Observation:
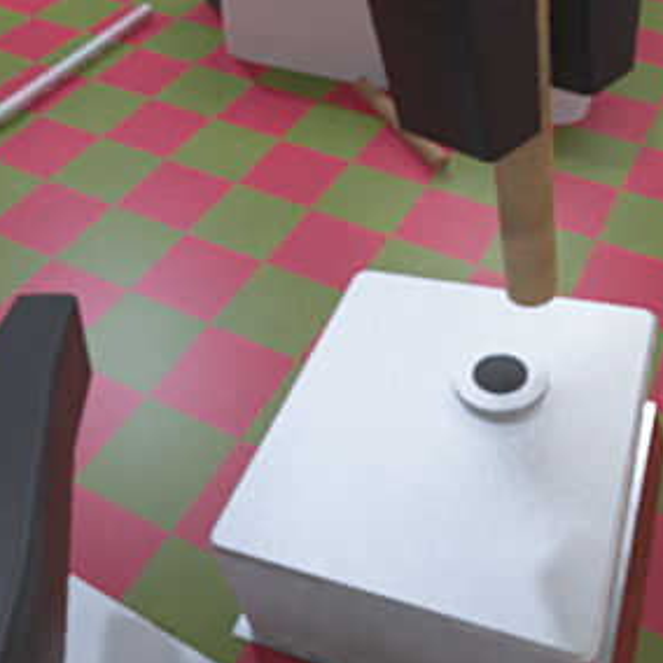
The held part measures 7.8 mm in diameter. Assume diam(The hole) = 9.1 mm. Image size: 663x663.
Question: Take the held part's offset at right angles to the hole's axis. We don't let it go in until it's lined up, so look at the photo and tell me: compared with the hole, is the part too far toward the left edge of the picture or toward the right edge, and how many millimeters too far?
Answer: Toward the right edge, 5.2 mm
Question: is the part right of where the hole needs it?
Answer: yes
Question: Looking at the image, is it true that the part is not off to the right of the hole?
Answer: No
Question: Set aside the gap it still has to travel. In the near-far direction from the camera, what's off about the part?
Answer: It's too far from the camera.
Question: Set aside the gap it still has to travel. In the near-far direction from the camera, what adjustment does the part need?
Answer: Move it nearer the camera.
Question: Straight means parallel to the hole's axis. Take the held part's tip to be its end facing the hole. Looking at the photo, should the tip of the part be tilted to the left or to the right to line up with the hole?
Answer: To the left.
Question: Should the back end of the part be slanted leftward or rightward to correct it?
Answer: It should be slanted rightward.
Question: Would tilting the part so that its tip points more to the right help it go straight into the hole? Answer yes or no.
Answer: no
